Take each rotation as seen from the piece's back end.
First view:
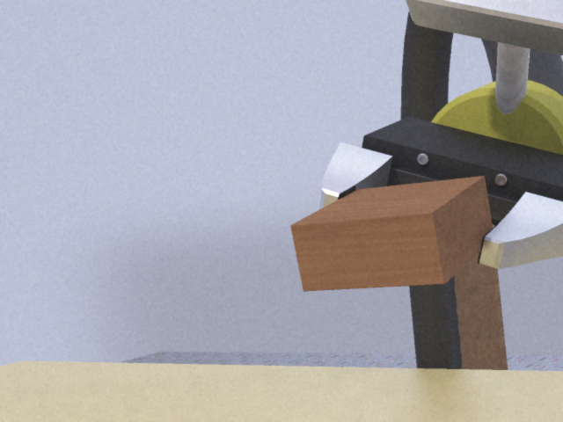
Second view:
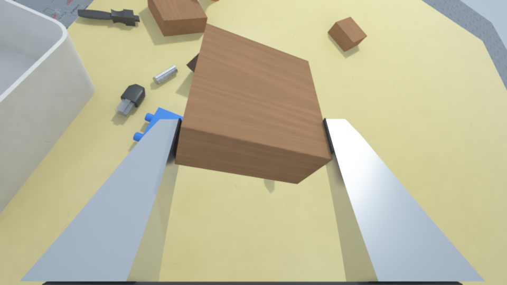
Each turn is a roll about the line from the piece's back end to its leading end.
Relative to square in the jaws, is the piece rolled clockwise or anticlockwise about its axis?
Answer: Clockwise
